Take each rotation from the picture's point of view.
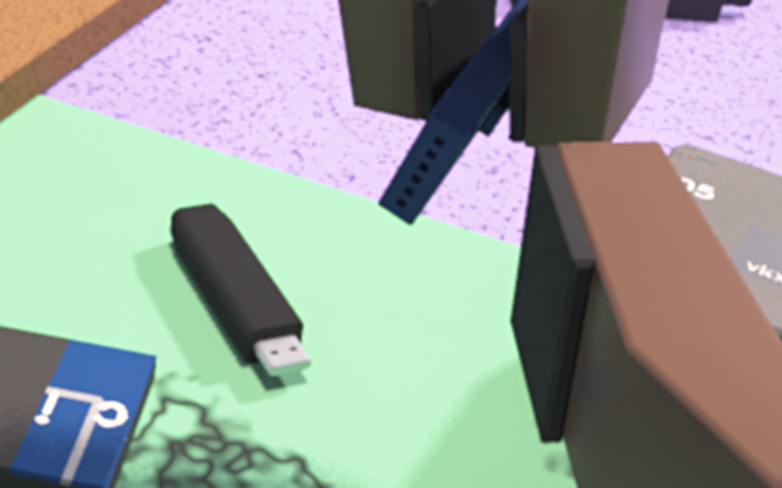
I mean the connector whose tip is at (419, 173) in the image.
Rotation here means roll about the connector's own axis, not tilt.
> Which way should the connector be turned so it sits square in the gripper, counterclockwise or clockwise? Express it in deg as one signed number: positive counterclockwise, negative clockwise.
+26
